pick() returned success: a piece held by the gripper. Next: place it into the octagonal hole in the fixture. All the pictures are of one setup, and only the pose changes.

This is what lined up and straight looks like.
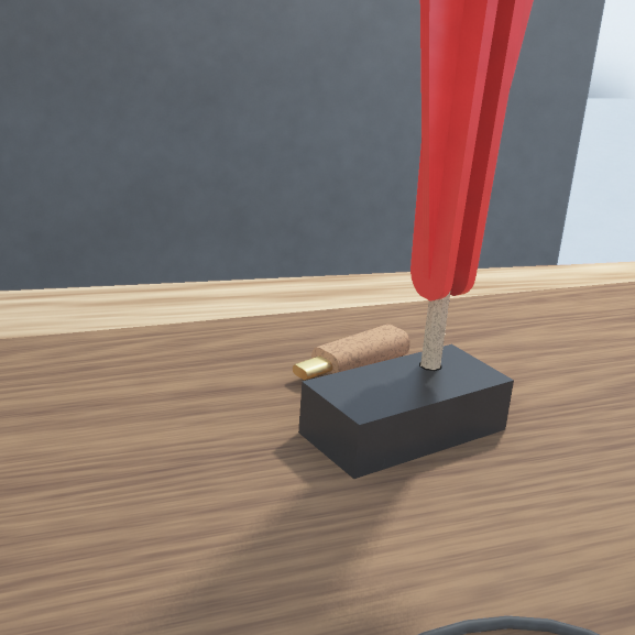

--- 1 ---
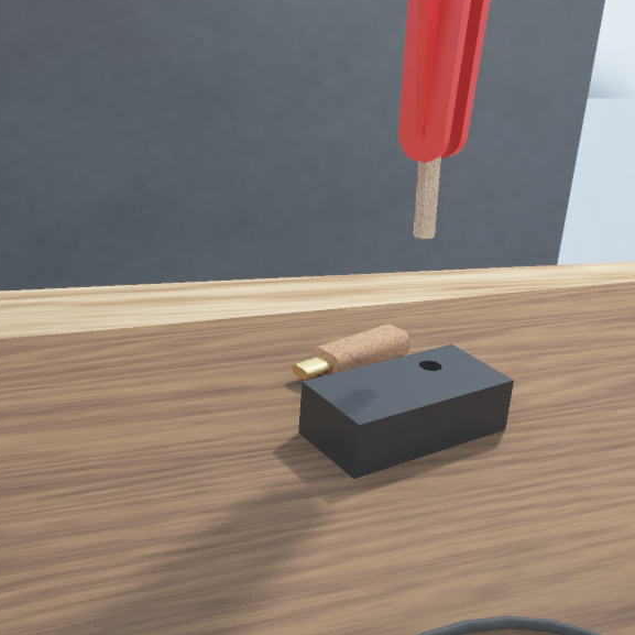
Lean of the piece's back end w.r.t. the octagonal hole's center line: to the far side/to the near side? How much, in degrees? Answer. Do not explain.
far side, 1°
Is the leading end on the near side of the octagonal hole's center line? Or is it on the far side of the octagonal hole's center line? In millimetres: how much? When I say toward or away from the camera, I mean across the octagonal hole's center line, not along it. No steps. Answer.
far side, 7 mm
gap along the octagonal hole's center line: 49 mm

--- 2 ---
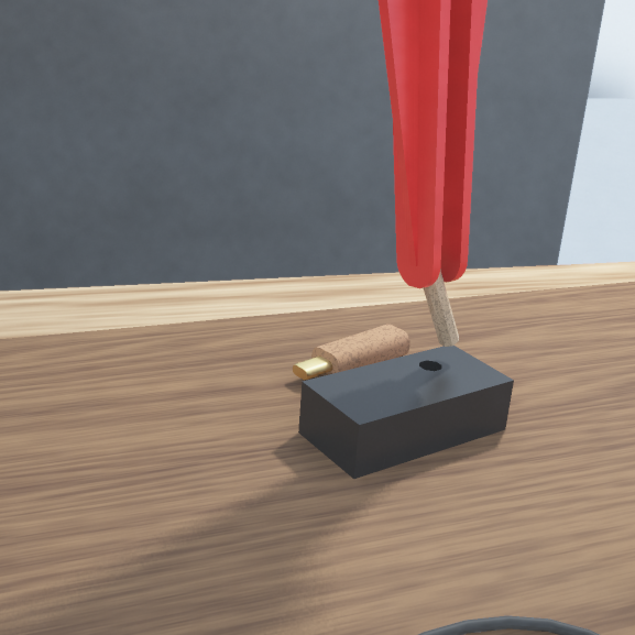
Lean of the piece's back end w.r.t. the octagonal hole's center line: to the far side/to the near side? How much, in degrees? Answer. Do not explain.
near side, 20°
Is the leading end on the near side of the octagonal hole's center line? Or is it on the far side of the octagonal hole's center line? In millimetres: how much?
far side, 8 mm
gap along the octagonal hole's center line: 8 mm

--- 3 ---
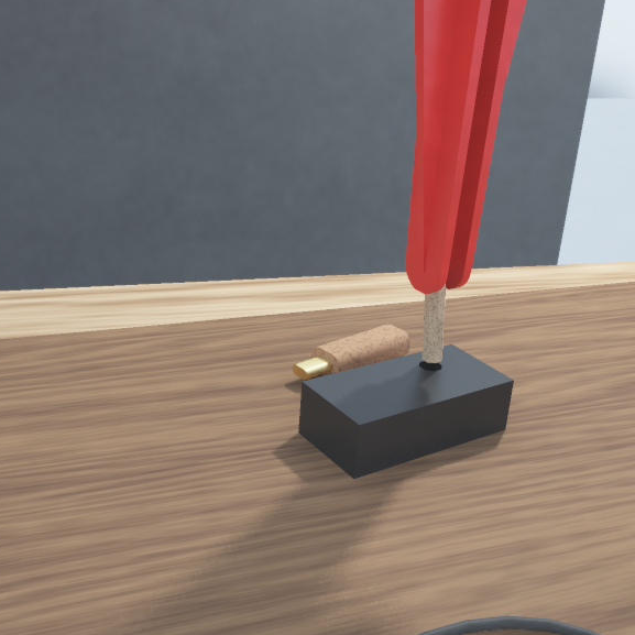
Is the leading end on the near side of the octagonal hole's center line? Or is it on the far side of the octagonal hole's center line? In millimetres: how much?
far side, 1 mm
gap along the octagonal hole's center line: 2 mm

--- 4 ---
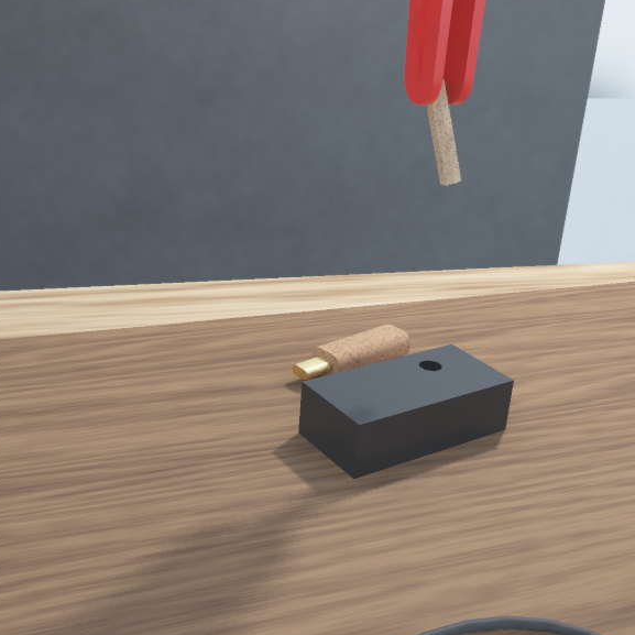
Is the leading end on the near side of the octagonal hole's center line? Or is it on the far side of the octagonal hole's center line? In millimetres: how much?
far side, 10 mm
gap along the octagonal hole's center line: 70 mm

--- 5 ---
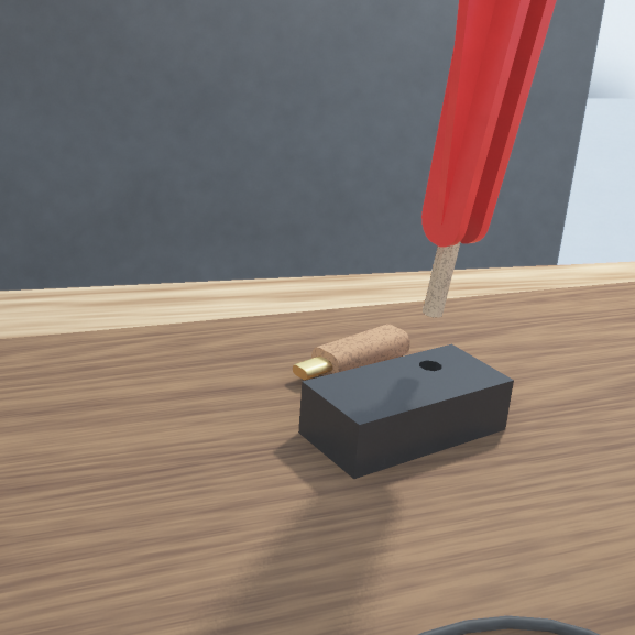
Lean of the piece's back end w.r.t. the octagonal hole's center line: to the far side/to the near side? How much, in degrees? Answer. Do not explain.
near side, 3°
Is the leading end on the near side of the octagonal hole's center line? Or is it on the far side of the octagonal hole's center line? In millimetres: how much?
near side, 1 mm
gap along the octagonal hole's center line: 22 mm

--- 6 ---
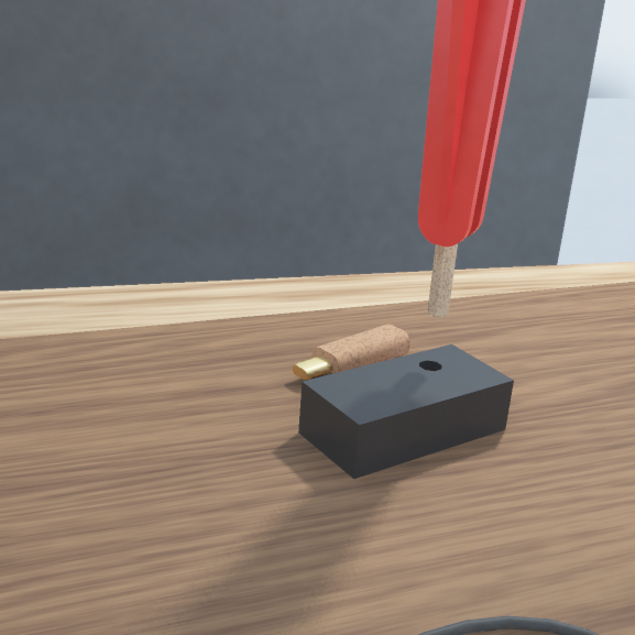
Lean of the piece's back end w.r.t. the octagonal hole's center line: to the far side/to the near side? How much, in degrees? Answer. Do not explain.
0°
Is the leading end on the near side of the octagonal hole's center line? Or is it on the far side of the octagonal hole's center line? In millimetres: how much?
far side, 3 mm
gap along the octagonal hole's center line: 21 mm

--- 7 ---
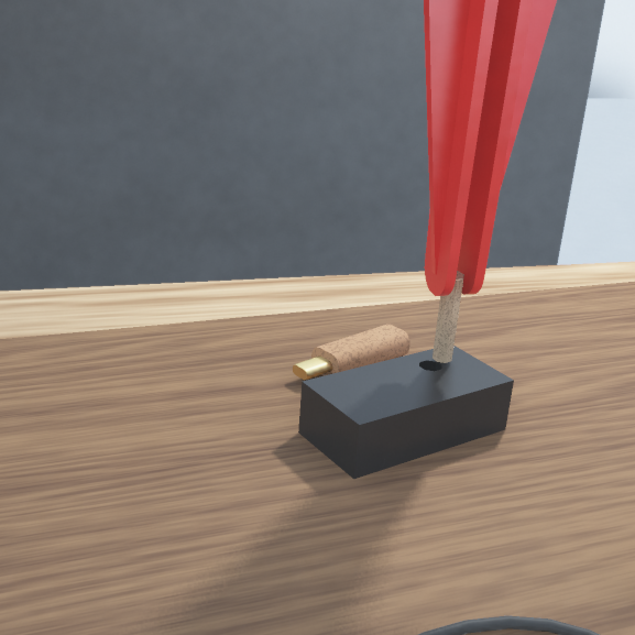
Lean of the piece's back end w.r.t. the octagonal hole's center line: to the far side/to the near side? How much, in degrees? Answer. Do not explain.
near side, 7°
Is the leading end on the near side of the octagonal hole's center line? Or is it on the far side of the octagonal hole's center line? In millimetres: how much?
far side, 5 mm
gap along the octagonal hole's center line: 1 mm
